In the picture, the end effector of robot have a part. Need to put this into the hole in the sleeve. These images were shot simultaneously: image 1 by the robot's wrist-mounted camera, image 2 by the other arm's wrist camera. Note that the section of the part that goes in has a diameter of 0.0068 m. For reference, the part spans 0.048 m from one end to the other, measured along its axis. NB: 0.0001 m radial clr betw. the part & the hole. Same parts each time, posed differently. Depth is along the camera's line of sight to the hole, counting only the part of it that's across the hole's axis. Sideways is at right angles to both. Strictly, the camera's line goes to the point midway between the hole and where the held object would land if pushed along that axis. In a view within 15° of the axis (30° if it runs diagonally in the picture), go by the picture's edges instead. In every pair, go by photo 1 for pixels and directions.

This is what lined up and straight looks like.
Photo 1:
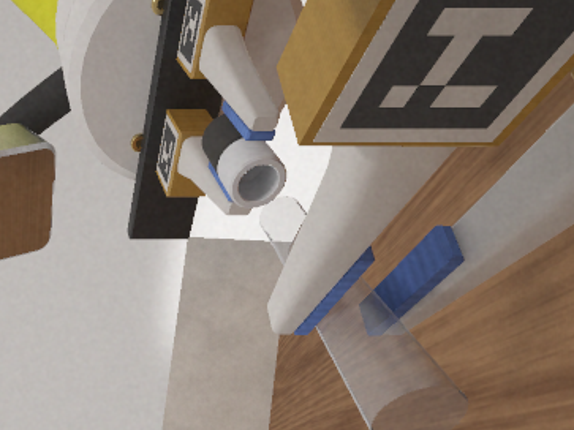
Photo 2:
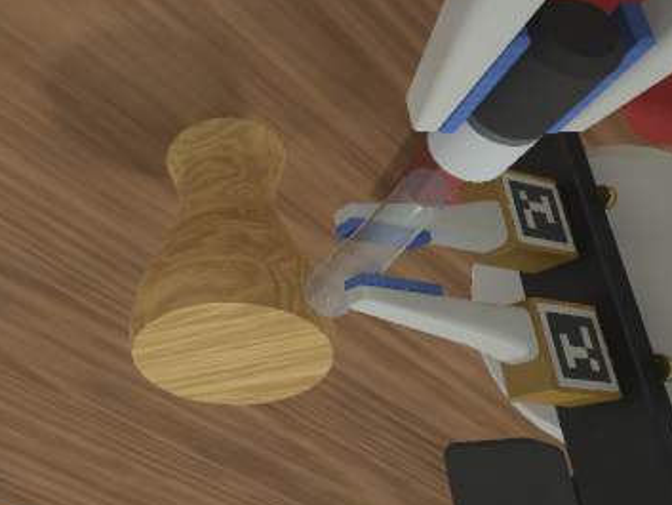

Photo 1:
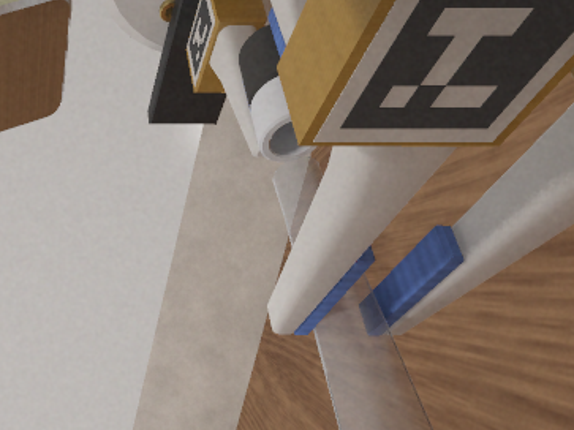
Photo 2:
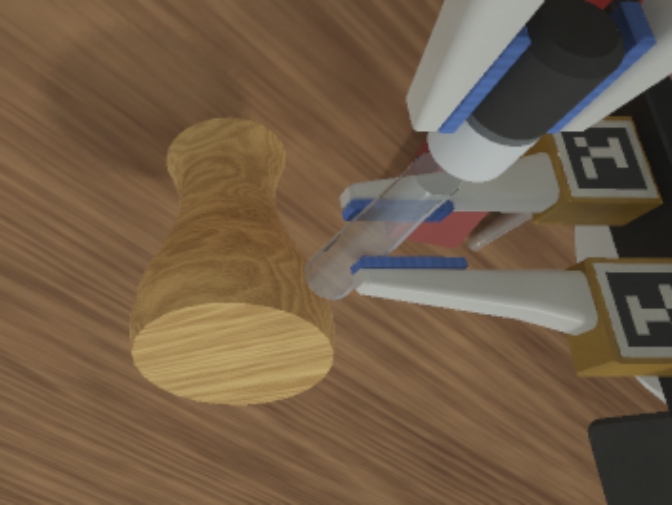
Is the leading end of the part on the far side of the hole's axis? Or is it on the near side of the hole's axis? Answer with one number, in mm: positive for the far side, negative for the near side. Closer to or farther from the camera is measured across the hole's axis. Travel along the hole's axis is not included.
1
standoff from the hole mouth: 6 mm

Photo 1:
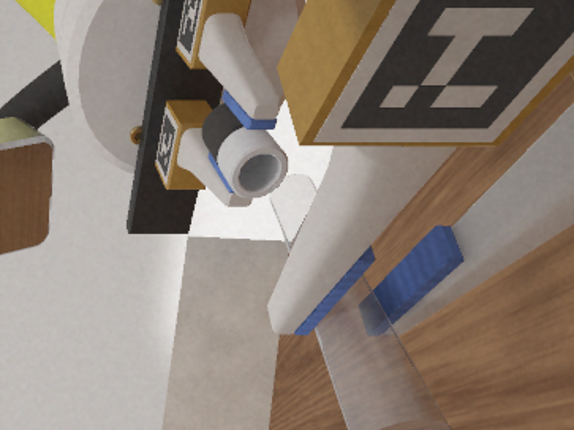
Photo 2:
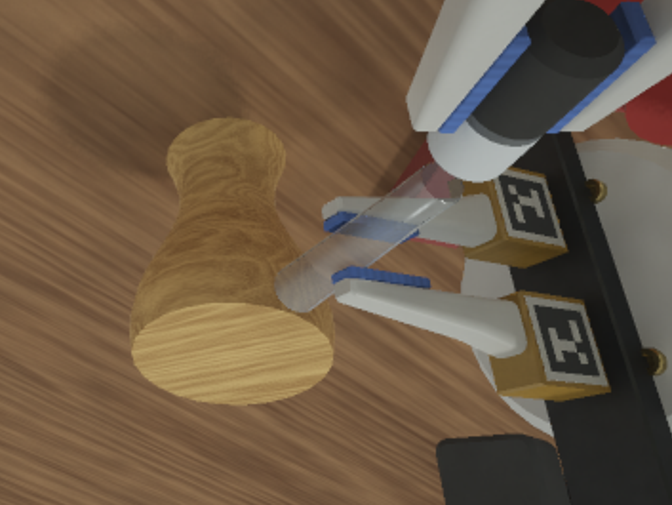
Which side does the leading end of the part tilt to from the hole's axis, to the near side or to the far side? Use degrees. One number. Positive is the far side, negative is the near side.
-7
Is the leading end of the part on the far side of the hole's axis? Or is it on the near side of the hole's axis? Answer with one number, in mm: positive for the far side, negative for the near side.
-1
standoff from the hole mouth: 12 mm

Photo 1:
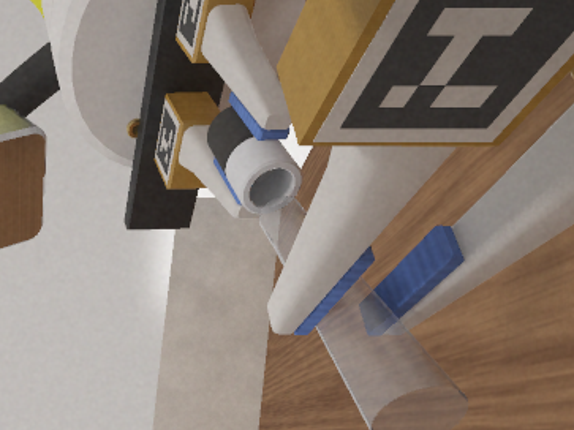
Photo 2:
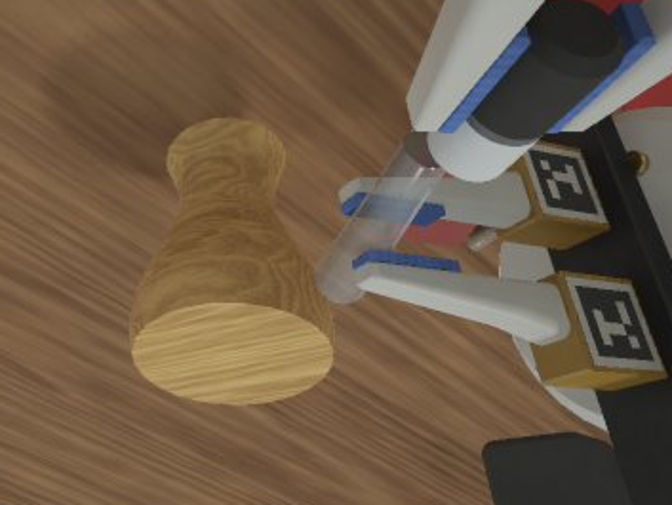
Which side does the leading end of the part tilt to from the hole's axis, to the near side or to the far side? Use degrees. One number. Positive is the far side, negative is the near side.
4
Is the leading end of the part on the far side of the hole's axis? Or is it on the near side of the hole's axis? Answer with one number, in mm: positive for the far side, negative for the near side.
3
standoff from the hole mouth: 2 mm

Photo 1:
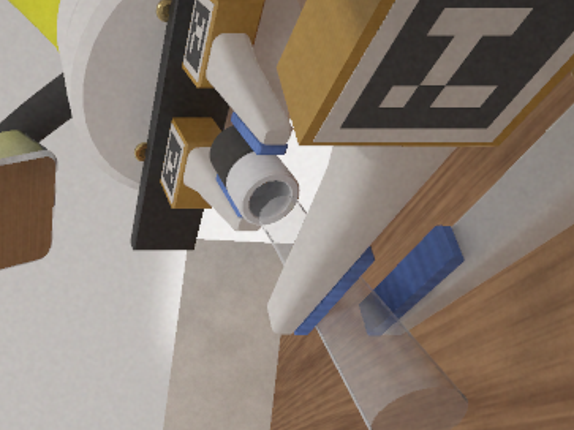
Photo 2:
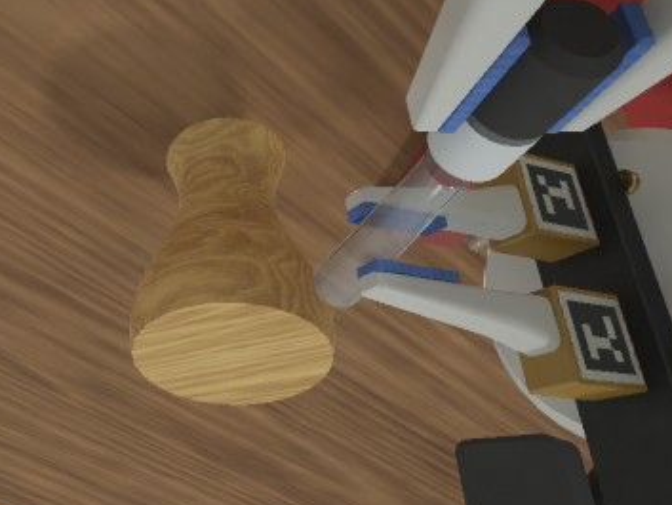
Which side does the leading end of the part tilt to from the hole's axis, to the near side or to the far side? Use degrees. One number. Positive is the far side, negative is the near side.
0
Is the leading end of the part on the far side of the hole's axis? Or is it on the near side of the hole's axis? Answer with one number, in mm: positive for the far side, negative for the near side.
0
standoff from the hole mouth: 5 mm

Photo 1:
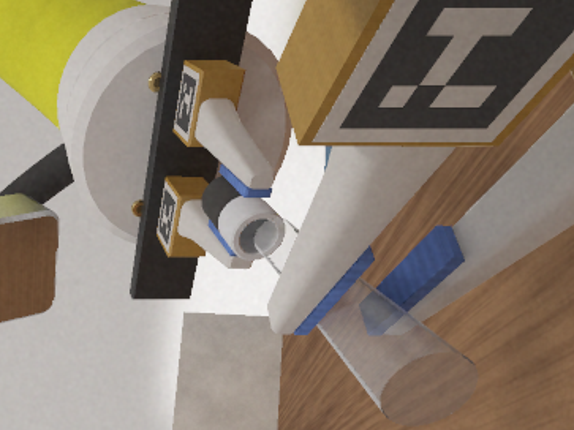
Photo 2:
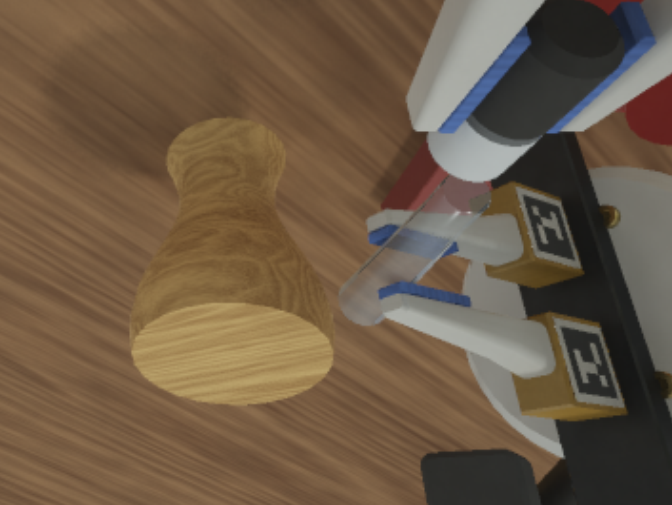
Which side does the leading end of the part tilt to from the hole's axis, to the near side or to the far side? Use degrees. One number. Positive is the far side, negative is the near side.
2
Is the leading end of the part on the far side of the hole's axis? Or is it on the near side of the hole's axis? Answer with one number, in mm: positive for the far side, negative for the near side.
-4
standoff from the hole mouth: 9 mm
